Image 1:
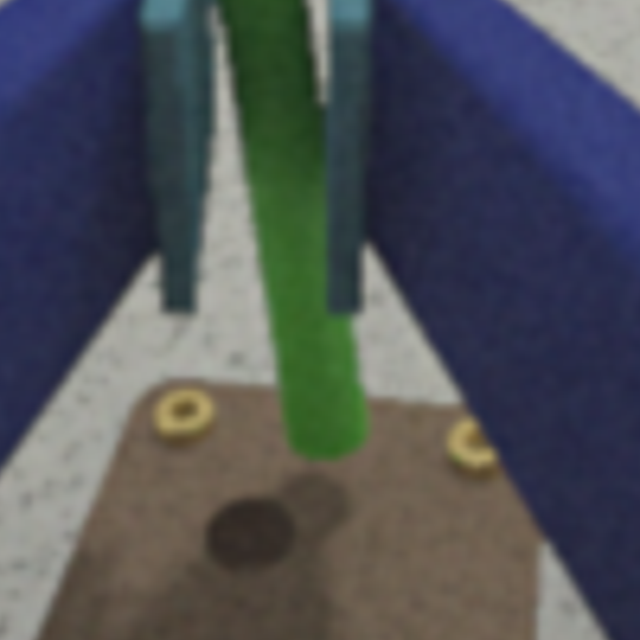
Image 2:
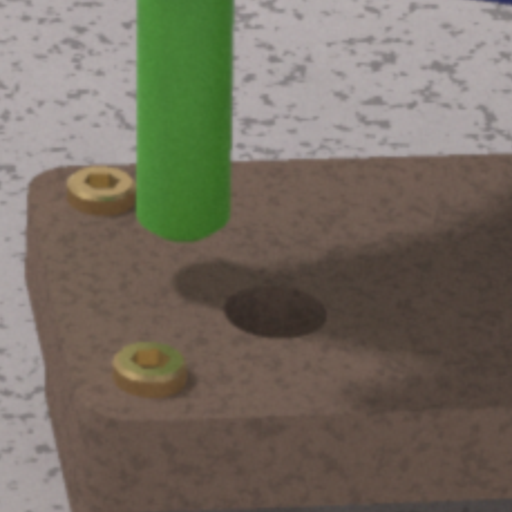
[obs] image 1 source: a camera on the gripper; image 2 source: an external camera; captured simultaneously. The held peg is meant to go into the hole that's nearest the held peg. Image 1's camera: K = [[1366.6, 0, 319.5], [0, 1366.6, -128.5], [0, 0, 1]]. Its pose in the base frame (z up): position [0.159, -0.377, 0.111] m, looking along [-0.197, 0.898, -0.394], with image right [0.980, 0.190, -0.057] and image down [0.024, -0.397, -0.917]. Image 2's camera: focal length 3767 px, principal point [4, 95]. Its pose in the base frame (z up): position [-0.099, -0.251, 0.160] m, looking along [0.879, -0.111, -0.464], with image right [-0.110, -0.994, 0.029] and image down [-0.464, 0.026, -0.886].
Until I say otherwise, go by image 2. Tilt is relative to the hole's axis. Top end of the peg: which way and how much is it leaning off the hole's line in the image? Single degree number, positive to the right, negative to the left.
-2°

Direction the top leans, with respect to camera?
Toward the camera.

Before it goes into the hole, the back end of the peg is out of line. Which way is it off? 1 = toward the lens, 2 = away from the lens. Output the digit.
1

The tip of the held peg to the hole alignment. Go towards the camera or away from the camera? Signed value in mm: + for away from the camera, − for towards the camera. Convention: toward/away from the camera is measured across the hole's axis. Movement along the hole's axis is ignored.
-4.3

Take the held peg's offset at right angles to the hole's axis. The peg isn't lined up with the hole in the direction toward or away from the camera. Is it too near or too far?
Too far
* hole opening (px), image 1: [250, 533]
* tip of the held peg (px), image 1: [328, 440]
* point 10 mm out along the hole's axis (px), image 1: [240, 440]
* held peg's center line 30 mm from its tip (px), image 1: [281, 122]
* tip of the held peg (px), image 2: [183, 224]
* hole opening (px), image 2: [275, 312]
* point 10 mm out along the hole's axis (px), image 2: [284, 192]
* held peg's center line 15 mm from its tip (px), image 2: [185, 50]
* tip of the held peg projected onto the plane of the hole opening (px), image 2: [180, 276]
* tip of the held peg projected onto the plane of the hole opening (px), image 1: [331, 480]

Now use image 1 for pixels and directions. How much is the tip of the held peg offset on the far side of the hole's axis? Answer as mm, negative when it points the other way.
+4.4

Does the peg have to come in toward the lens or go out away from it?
in

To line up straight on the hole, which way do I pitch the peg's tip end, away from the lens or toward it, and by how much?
Away from the lens, 4°

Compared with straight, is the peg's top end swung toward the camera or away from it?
The top end is swung away from the camera.
